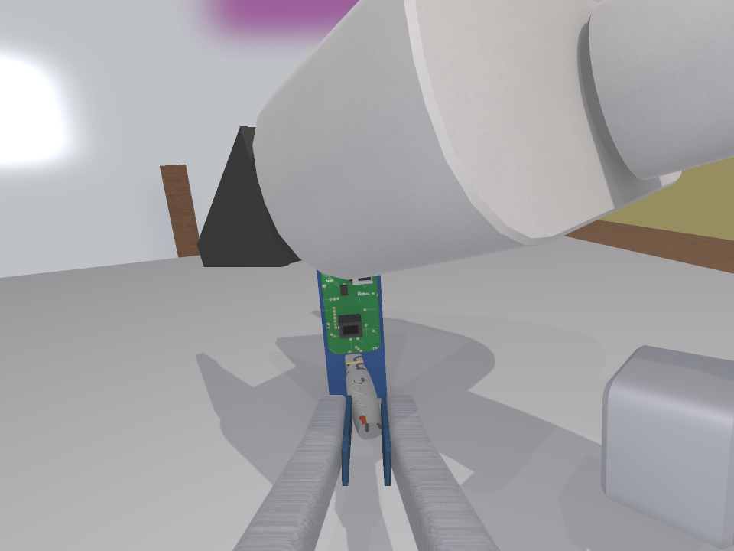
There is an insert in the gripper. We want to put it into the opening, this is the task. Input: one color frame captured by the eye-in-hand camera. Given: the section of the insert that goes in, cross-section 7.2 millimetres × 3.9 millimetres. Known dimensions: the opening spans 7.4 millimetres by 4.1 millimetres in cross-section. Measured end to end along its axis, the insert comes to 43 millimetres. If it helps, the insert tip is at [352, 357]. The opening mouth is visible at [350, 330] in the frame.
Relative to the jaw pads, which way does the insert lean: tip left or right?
left

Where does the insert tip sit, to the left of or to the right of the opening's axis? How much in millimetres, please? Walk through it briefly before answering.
Tip at [352, 357], opening at [350, 330]
Gap along the axis ≈ 24.6 mm
Pushed straight in, it lands at [351, 333]
Its miss has a component of 0.3 px right
Scale that way ≈ 2.06 px/mm
Offset = 0.3 / 2.06 = 0.1 mm
Final answer: right, 0.1 mm

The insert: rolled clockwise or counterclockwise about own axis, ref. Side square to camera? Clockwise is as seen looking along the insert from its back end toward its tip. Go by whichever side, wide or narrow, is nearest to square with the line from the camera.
clockwise

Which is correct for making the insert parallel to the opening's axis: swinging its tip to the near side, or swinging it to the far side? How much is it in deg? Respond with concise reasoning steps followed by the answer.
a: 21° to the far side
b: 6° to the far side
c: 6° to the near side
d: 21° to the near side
If it were straight, the insert would be seen about 28° from end-on
It's seen about 34° from end-on
Its back end leans 34 - 28 = 6° to the far side, so its tip points to the near side
Final answer: b

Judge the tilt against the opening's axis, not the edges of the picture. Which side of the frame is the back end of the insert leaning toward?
Right

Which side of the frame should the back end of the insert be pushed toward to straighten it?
Left

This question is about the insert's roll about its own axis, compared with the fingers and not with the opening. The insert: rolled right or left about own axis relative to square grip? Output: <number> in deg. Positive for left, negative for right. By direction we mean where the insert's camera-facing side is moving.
3

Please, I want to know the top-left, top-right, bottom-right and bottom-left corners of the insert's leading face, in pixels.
[345, 355], [359, 353], [360, 359], [346, 361]

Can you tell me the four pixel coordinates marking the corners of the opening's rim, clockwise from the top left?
[342, 326], [357, 325], [358, 333], [343, 334]

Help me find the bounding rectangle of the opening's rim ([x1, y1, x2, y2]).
[342, 325, 358, 334]

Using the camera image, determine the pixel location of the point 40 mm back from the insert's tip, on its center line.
[368, 424]

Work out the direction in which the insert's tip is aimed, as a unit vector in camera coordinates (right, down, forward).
[-0.16, -0.36, 0.92]

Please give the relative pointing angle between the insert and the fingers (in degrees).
13°
